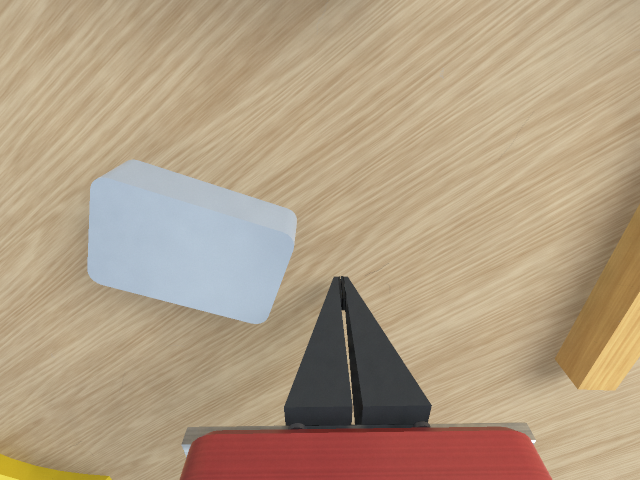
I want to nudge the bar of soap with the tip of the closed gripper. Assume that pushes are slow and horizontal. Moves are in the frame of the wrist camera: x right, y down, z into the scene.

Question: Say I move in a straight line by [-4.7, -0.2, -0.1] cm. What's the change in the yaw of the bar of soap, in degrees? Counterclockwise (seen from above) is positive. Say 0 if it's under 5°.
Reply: -11
